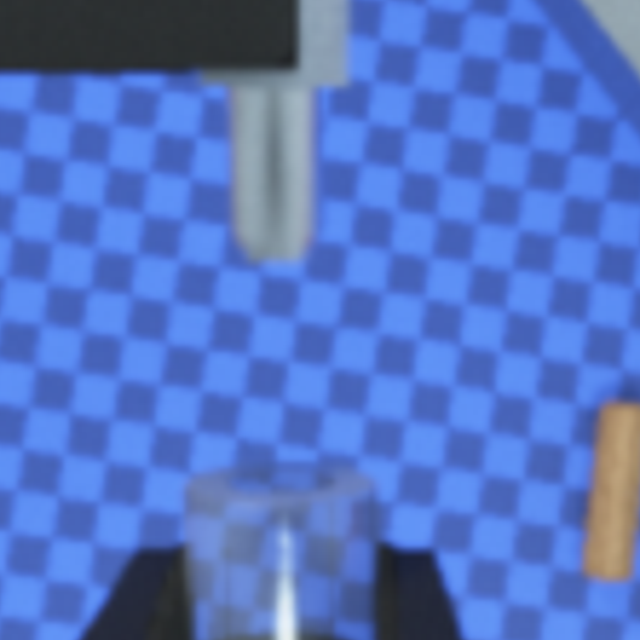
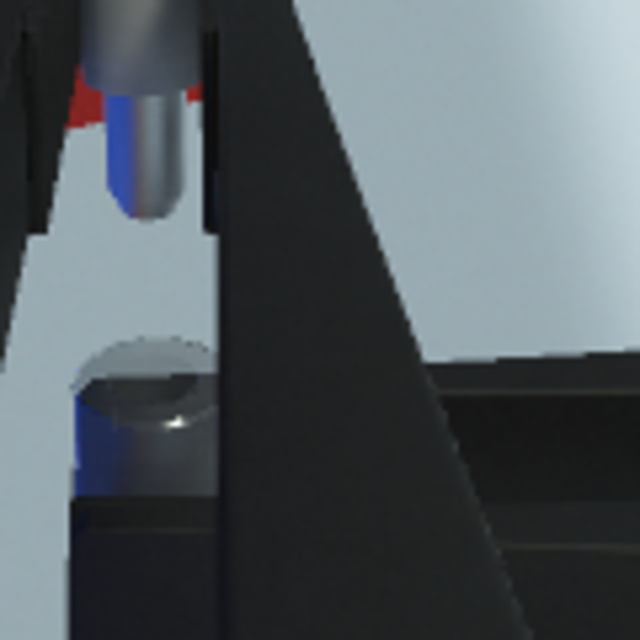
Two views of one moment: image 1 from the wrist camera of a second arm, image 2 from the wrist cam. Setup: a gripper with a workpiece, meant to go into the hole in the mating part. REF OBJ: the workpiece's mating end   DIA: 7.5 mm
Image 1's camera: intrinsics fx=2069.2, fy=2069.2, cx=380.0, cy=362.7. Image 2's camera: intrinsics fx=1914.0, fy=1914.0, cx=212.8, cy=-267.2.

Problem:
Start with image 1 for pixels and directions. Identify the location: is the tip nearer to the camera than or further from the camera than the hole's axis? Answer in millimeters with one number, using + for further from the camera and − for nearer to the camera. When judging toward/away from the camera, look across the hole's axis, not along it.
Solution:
0
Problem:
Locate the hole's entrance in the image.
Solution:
(280, 481)
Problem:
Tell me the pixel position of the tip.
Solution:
(275, 259)
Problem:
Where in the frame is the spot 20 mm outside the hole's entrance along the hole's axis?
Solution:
(278, 229)
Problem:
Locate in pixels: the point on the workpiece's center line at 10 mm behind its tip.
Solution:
(275, 130)
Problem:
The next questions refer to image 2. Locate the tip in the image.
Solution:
(148, 208)
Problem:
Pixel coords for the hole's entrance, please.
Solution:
(154, 378)
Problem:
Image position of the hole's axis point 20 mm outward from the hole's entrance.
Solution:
(149, 183)
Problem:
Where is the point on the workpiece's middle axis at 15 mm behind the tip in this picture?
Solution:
(143, 55)
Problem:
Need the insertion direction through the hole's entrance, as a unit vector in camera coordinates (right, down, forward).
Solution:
[0.02, 0.98, 0.22]
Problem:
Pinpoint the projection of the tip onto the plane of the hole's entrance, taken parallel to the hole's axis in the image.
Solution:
(153, 380)
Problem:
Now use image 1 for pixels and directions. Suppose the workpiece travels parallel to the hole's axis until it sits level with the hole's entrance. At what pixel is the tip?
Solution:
(277, 481)
